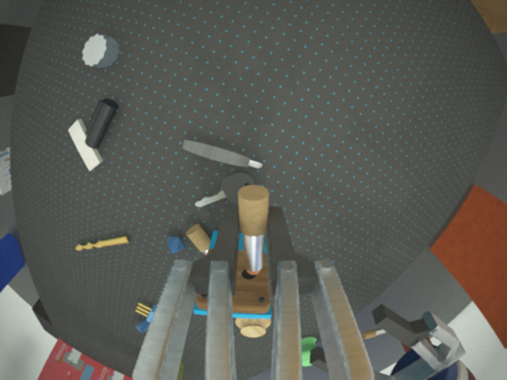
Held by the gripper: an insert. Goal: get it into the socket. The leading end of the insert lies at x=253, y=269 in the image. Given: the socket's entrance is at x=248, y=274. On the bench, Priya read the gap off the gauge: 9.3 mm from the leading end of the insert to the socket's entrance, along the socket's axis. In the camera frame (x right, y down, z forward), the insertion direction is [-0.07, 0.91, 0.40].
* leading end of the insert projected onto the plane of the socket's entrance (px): x=252, y=279

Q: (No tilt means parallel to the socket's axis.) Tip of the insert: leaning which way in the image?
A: Right

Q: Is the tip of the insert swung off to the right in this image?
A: Yes.

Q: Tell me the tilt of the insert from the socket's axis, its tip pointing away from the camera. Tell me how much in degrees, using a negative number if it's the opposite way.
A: 6
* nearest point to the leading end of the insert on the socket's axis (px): x=249, y=264

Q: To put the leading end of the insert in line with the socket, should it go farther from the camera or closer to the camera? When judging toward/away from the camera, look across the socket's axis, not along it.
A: farther

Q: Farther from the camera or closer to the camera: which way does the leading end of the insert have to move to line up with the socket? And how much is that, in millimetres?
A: 5 mm farther
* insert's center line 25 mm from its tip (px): x=253, y=242
